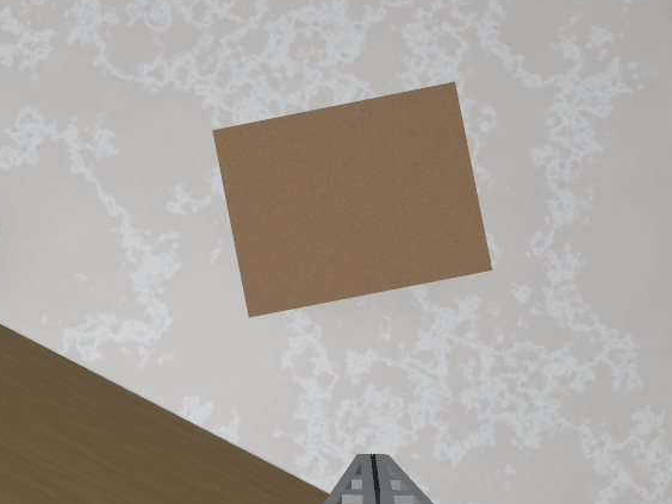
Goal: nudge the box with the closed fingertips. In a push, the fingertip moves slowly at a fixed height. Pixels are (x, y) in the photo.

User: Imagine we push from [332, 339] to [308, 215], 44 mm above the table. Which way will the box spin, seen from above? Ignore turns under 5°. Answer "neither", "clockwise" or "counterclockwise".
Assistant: clockwise
